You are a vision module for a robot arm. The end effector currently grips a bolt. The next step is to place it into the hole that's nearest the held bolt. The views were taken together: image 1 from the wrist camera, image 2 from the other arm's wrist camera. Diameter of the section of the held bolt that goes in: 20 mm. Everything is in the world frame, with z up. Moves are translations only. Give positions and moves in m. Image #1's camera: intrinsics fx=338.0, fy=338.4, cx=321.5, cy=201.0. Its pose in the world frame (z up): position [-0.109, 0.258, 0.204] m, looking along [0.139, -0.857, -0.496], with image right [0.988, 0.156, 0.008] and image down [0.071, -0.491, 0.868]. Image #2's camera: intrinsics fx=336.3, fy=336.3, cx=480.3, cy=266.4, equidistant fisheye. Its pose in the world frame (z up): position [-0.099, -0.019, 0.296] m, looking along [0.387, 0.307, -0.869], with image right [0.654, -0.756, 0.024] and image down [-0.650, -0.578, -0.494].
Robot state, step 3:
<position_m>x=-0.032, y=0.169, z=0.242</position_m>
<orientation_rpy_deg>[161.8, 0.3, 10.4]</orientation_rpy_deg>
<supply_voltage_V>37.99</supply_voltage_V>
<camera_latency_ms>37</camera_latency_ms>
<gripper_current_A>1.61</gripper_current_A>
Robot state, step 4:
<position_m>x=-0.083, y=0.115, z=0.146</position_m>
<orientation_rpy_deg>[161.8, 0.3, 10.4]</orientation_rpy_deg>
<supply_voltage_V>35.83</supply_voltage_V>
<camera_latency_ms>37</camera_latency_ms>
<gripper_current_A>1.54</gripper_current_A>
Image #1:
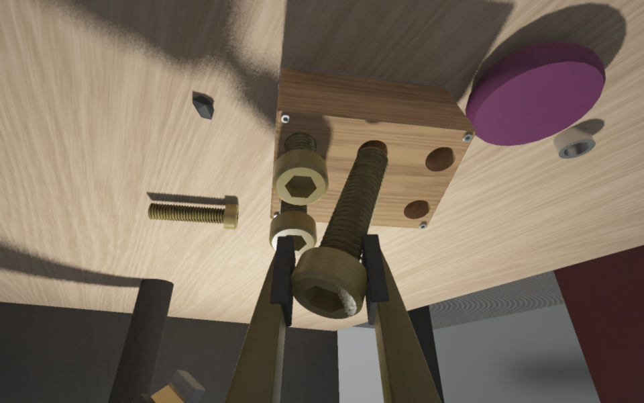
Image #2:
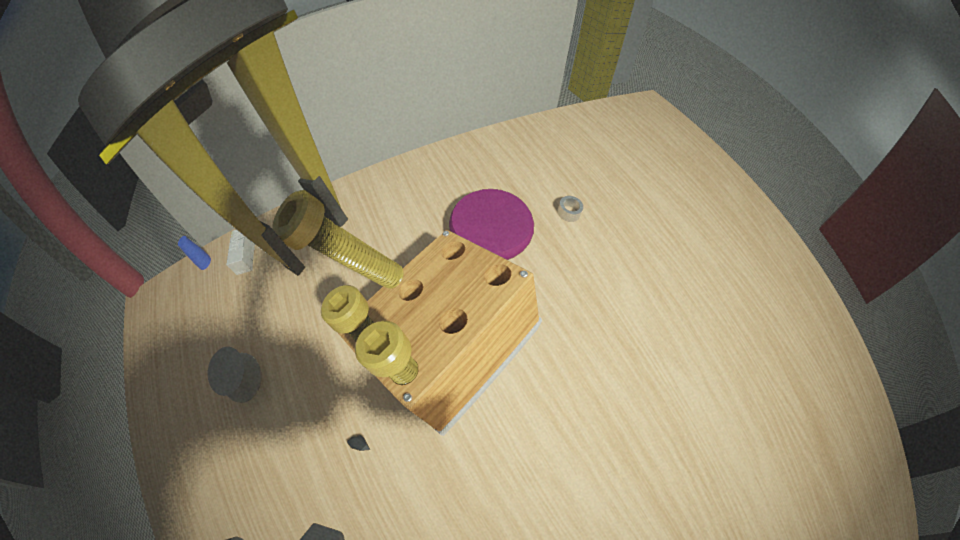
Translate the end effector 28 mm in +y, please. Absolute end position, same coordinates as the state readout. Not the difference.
x=-0.083, y=0.143, z=0.146

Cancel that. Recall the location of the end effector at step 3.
x=-0.032, y=0.169, z=0.242

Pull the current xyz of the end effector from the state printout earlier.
x=-0.083, y=0.115, z=0.146

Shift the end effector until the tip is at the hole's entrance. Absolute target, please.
x=-0.079, y=0.104, z=0.132
